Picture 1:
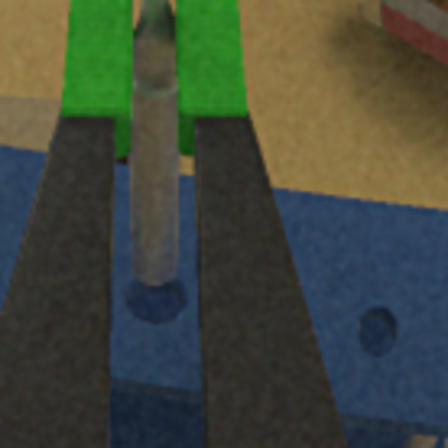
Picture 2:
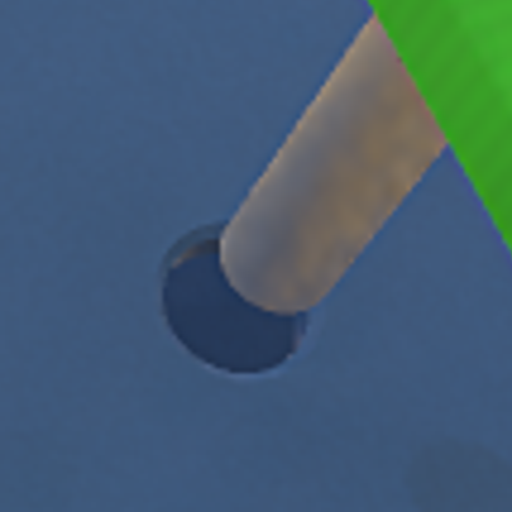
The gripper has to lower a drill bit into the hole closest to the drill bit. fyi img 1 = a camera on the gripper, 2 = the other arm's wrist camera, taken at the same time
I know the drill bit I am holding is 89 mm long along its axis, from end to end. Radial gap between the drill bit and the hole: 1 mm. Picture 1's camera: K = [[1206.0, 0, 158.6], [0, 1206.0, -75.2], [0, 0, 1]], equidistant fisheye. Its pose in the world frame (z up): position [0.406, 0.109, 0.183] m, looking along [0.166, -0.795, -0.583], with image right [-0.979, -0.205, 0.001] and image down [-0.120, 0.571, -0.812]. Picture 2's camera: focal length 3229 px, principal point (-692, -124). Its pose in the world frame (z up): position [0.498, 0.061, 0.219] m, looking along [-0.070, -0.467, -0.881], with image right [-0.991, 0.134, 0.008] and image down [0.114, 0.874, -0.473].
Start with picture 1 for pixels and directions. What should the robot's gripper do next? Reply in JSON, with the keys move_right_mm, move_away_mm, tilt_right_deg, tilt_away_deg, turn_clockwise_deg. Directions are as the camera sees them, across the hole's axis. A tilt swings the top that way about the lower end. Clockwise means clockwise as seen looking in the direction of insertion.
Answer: {"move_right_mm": 0.2, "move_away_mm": 0.5, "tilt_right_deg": 0, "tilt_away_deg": 0, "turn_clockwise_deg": 0}
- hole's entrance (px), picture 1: (155, 298)
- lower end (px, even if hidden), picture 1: (154, 270)
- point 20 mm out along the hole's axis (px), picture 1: (155, 215)
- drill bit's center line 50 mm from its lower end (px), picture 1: (153, 16)
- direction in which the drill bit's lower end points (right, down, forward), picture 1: [0.00, 0.81, 0.58]
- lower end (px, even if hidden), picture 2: (274, 262)
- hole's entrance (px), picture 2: (238, 300)
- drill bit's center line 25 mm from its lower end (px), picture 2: (403, 89)
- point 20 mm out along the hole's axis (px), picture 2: (331, 174)
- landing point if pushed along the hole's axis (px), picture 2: (240, 309)
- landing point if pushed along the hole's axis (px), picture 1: (154, 301)
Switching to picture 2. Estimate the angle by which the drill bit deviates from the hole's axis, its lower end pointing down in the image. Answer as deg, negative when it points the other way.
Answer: 0
